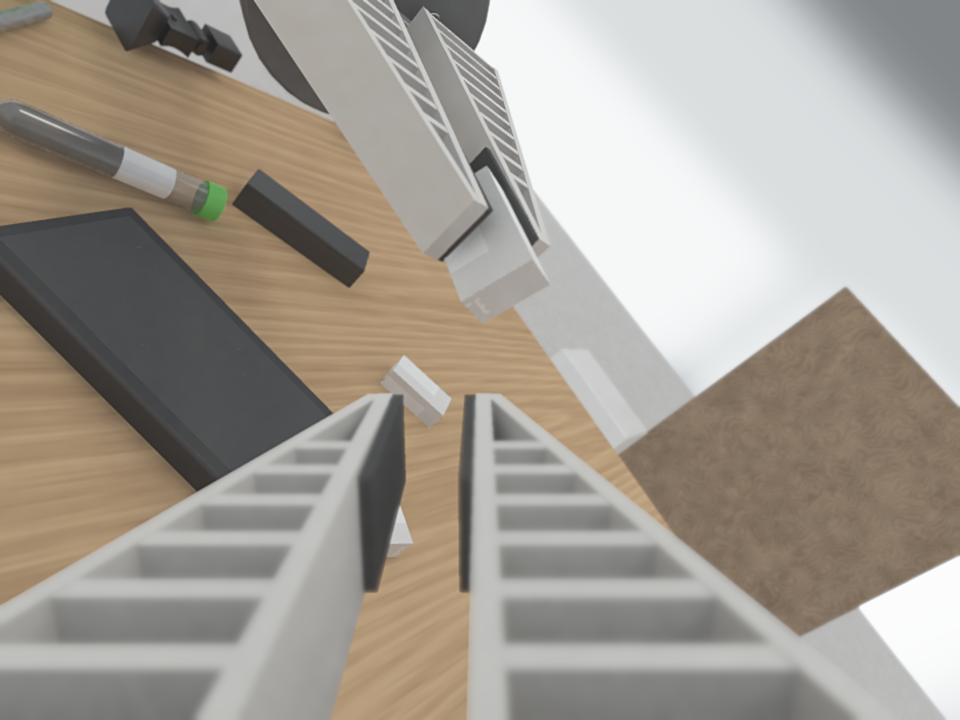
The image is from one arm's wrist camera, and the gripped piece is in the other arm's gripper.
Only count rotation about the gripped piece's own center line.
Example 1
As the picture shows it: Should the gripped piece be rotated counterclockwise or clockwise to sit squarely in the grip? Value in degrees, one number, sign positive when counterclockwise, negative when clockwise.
18

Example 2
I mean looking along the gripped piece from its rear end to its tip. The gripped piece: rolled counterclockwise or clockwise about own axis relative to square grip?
counterclockwise
